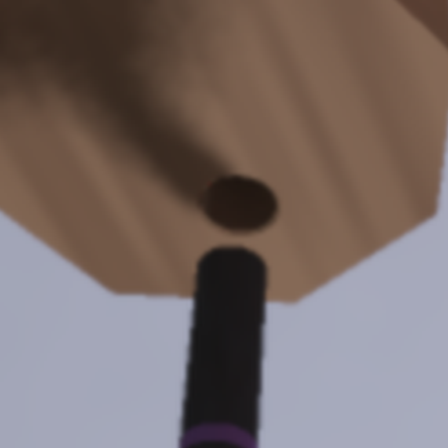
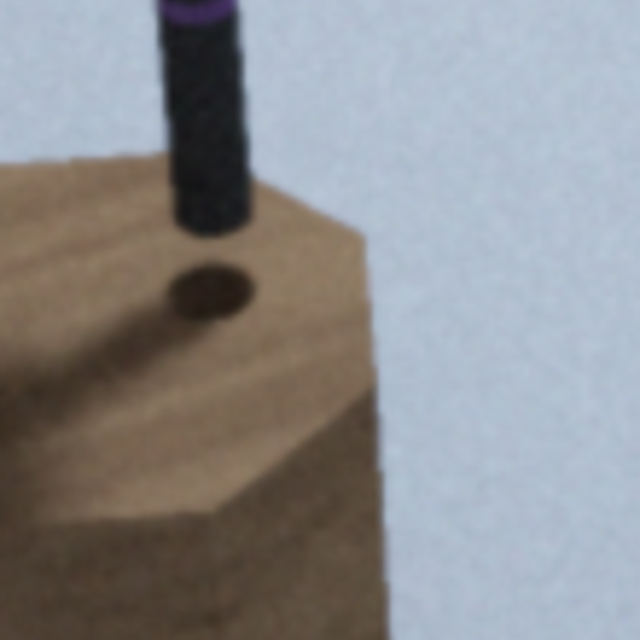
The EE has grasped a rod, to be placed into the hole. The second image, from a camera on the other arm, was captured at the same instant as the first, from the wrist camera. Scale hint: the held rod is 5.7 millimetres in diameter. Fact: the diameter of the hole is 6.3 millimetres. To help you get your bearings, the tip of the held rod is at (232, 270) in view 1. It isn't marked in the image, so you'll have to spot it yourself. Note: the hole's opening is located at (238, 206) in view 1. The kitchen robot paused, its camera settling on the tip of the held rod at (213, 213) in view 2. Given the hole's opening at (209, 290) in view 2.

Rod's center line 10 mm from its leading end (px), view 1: (224, 364)
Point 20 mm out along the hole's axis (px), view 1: (221, 389)
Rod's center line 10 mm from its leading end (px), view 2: (204, 96)
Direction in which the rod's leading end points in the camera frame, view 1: [0.01, -0.63, 0.78]
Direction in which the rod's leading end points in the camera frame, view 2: [0.03, 0.87, 0.48]
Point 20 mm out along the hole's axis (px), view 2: (191, 60)
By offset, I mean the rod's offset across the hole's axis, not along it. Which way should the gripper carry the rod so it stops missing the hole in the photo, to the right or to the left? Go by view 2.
It should carry it to the left.
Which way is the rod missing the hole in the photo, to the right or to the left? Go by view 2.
It's missing it to the right.
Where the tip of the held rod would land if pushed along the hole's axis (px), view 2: (219, 290)
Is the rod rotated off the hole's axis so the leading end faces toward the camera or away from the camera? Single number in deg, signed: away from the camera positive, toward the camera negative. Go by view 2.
-1
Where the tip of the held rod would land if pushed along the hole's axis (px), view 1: (237, 212)
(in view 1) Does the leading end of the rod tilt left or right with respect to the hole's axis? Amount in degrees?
1° left
